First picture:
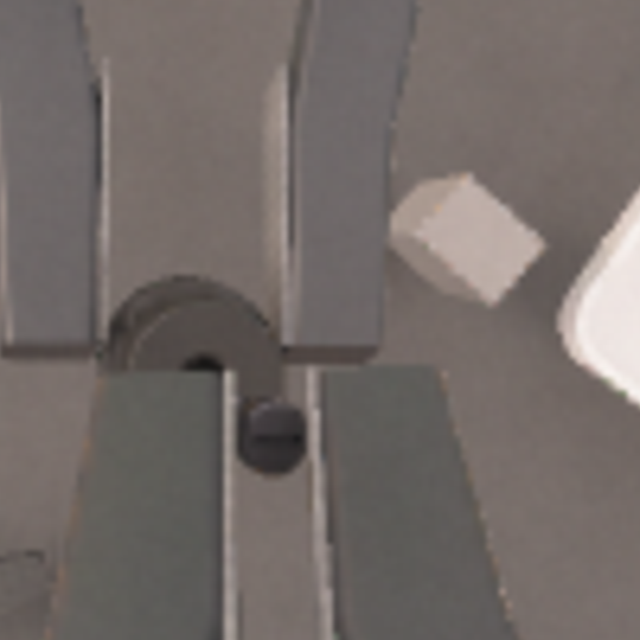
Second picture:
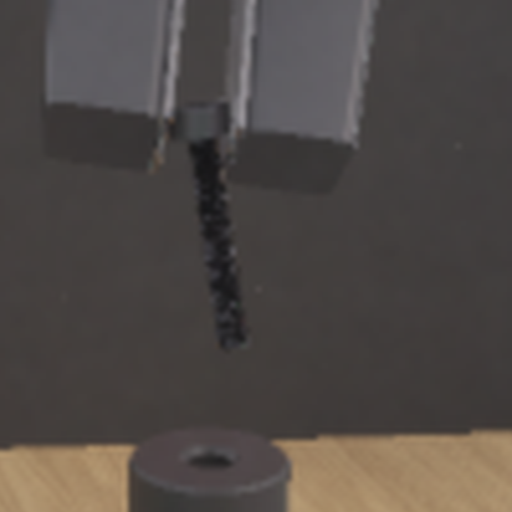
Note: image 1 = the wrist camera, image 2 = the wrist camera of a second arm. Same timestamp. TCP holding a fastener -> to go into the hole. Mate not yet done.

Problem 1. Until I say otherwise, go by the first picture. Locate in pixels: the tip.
(198, 387)

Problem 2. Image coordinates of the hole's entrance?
(206, 382)

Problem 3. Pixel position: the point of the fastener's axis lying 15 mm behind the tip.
(249, 421)

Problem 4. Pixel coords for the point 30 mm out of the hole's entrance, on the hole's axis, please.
(246, 420)

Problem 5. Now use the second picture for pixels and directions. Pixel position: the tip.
(233, 345)

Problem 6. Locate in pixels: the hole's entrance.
(210, 456)

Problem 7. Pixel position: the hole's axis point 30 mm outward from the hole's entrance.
(219, 139)

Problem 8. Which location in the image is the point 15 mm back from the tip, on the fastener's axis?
(209, 183)

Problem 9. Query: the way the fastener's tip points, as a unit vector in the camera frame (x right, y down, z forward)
[0.15, 0.97, 0.21]

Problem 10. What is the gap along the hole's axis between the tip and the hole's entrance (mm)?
11.2

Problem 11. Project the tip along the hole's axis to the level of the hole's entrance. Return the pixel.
(229, 459)

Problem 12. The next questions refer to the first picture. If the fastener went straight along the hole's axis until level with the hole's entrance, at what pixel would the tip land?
(187, 375)

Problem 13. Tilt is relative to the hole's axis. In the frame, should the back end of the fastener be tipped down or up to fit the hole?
up

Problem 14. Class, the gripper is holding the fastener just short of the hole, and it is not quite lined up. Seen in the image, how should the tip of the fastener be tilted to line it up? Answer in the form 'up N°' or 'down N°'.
down 5°

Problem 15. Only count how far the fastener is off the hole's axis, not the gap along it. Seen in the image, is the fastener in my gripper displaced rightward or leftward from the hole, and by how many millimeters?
Leftward, 1.8 mm
